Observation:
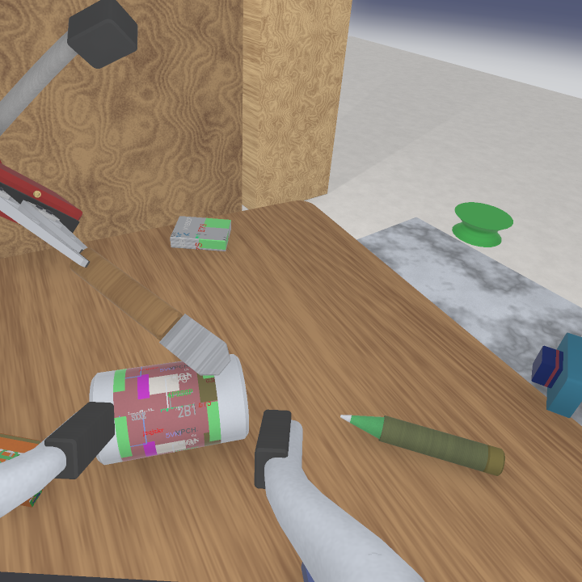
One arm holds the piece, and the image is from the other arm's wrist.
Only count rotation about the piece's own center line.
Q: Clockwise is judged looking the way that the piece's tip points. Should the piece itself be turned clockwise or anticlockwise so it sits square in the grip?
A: clockwise

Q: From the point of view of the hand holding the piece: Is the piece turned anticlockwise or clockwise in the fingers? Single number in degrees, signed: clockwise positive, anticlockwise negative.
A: -17

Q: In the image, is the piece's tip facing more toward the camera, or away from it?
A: toward
